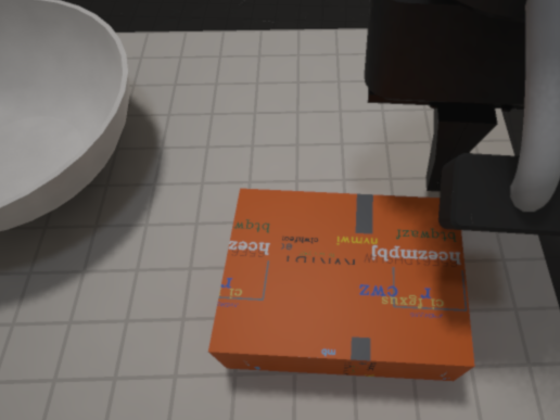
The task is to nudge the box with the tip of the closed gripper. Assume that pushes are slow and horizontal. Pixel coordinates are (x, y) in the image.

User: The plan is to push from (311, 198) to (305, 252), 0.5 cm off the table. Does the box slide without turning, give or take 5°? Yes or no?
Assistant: No
